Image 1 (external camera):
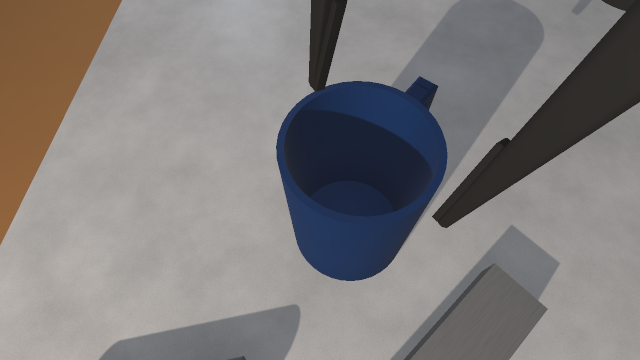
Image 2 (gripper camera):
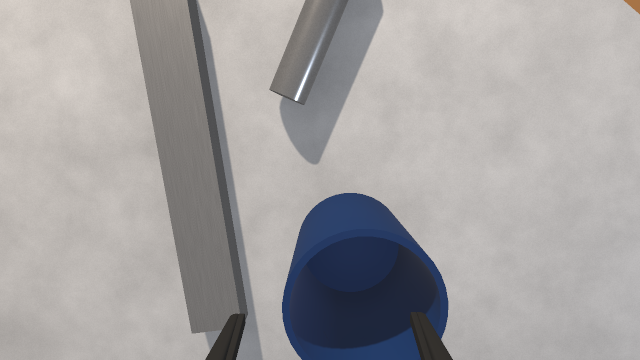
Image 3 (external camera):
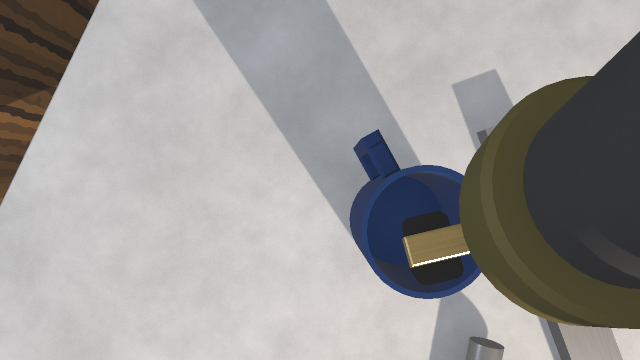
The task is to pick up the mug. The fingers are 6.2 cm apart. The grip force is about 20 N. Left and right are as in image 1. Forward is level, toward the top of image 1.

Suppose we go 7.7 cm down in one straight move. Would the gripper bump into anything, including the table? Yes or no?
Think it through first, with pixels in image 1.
Path of the gripper's tip: [372, 146] to [355, 226]
Height above the table: 13.5 cm to 5.7 cm
Nothing is in the way.
Answer: No
